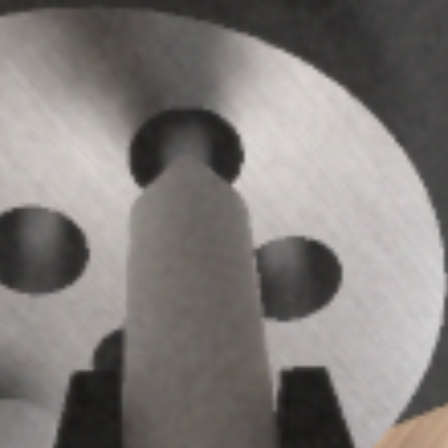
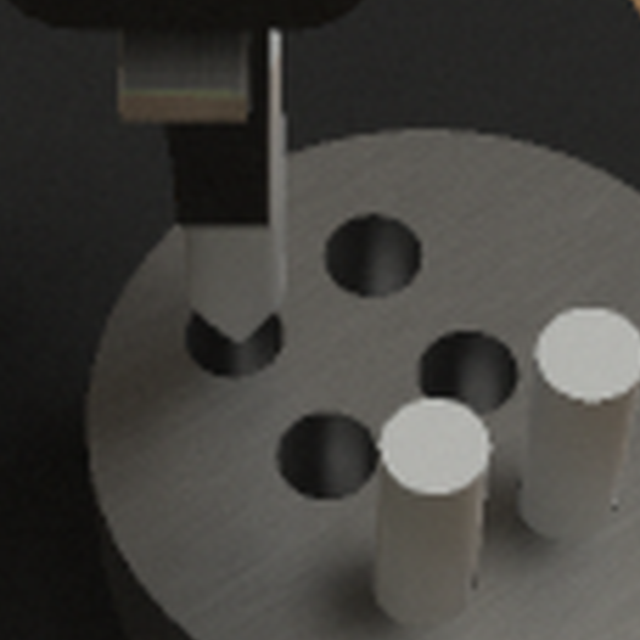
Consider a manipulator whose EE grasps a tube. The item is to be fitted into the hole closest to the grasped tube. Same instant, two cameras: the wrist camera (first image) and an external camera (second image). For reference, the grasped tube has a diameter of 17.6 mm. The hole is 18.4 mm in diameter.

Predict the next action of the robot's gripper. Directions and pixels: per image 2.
Move the tube 0.8 mm left. Then slide it straight in.
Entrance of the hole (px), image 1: [186, 157]
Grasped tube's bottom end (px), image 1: [186, 166]
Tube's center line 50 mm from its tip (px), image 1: [197, 384]
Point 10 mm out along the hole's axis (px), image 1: [189, 192]
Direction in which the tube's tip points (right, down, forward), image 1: [-0.01, -0.39, 0.92]
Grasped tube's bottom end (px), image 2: [238, 330]
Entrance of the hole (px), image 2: [234, 335]
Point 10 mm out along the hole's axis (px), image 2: [233, 305]
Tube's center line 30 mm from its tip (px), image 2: [233, 241]
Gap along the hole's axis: 1.5 mm
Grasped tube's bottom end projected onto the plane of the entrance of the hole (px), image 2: [238, 335]
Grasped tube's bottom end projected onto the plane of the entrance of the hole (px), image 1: [185, 162]
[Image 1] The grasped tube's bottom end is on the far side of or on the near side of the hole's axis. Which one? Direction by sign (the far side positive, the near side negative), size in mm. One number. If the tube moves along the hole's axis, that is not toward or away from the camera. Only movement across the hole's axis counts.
+0.8
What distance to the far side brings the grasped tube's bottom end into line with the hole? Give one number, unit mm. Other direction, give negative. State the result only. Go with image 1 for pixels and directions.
-0.8
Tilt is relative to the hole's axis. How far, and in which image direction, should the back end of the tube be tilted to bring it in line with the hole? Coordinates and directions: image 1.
2° to the right
